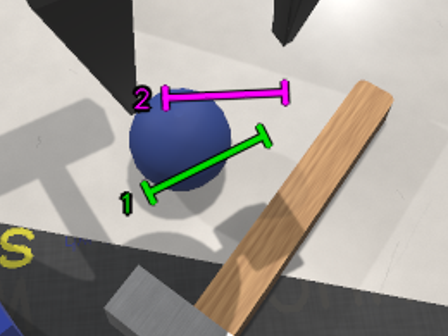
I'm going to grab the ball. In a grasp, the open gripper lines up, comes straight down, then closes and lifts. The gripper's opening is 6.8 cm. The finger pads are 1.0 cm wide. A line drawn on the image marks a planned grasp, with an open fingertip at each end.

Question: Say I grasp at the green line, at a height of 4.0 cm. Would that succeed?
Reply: No
